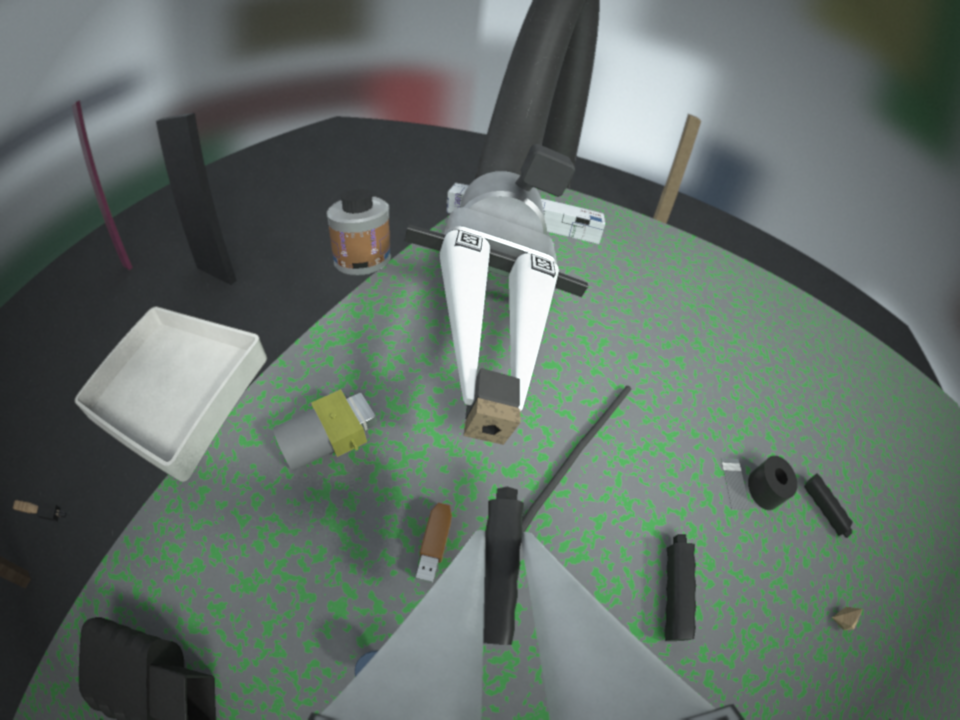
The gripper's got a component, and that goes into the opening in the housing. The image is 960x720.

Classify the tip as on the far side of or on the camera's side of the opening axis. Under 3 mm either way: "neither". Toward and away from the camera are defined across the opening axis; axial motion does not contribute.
neither
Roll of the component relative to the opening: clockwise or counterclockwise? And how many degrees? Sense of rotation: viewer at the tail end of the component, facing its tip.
counterclockwise, 22.8 degrees
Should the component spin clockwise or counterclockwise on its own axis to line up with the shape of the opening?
clockwise
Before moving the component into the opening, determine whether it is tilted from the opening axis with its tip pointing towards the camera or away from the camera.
towards
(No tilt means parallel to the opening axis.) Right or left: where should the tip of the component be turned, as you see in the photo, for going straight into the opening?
left
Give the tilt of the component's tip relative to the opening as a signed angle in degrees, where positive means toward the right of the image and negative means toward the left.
+2.4°
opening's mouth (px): [491, 429]
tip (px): [507, 489]
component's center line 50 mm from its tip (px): [496, 614]
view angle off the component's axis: 69.6 degrees
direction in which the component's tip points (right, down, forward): [0.10, -0.77, 0.64]
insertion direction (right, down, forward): [0.06, -0.73, 0.68]
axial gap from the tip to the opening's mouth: 28.0 mm
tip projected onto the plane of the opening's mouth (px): [508, 431]
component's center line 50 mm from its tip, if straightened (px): [502, 613]
